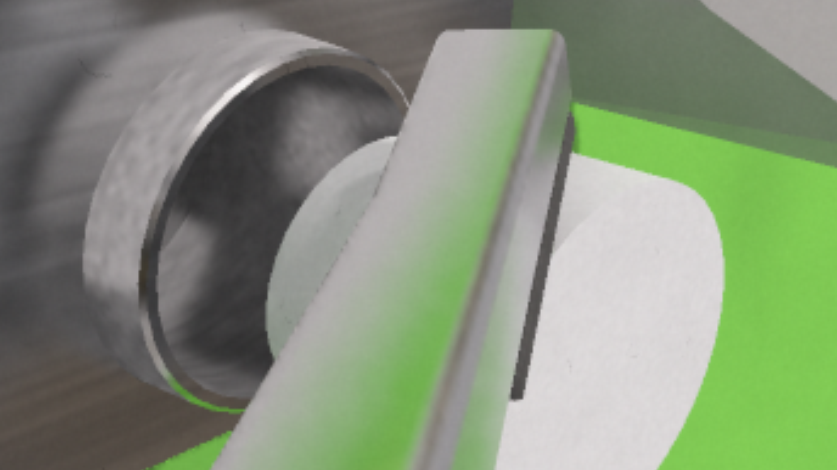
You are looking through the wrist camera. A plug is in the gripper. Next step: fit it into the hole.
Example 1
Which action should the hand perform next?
It's lined up and straight, so guide it straight in.
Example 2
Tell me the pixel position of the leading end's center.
[374, 267]
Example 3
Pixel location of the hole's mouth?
[296, 232]
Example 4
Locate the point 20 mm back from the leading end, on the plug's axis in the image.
[575, 353]
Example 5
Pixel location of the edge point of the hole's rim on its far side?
[394, 270]
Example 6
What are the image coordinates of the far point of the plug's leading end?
[450, 296]
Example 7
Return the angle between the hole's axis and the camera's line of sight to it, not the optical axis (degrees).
51 degrees
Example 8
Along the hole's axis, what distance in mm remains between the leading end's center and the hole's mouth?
8 mm
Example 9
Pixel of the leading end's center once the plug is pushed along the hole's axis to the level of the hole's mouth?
[294, 237]
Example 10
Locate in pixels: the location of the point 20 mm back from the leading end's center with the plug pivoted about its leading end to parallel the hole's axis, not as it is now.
[582, 346]
